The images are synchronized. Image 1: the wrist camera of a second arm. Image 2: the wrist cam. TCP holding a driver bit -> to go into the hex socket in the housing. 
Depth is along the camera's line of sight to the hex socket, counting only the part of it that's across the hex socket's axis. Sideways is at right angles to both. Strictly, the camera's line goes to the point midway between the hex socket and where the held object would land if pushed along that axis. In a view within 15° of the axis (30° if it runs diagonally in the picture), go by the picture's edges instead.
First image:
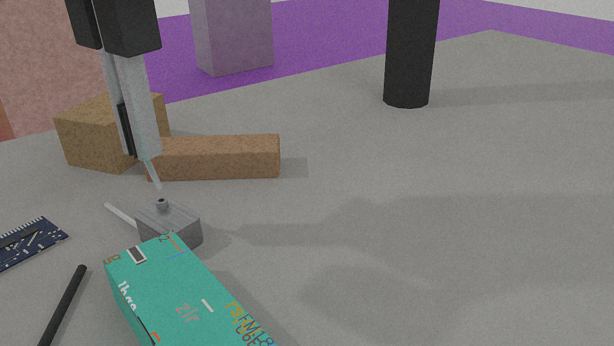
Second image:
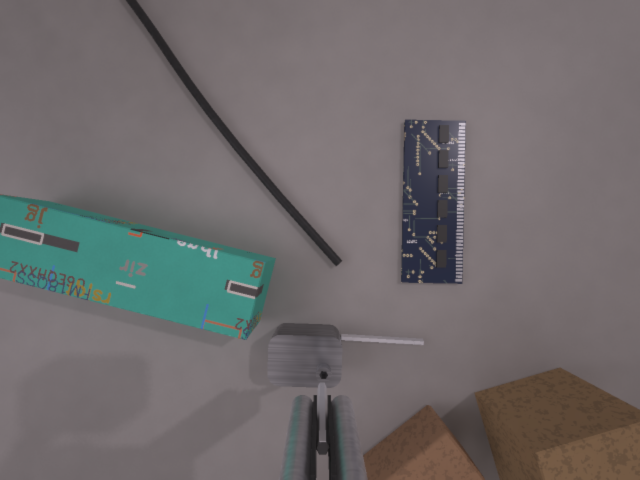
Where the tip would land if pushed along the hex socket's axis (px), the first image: (162, 200)
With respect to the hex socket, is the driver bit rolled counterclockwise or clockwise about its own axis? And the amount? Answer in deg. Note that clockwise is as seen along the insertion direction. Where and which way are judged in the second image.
Hard to tell from this view: probably between 21.0 degrees clockwise and 9.0 degrees counterclockwise. I'd look again from closer, or from another side.
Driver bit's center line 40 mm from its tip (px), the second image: (322, 434)
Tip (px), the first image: (159, 188)
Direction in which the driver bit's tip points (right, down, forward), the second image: [0.00, 0.20, 0.98]
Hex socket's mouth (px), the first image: (161, 200)
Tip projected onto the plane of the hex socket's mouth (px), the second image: (321, 375)
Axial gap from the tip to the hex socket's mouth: 9 mm
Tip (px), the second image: (322, 386)
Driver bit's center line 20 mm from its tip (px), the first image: (147, 162)
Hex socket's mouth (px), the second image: (323, 375)
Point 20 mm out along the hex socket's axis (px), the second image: (324, 401)
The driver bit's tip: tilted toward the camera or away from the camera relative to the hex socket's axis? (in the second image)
Away
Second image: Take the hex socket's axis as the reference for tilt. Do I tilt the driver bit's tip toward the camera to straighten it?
Yes.
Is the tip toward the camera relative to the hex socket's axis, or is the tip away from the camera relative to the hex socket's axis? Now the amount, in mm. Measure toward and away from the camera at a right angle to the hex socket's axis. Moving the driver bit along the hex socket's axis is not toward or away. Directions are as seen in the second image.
0 mm
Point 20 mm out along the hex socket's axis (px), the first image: (155, 172)
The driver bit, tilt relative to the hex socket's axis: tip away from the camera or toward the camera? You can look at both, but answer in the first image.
Away
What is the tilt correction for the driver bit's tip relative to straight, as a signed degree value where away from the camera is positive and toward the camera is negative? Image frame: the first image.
-6.4°
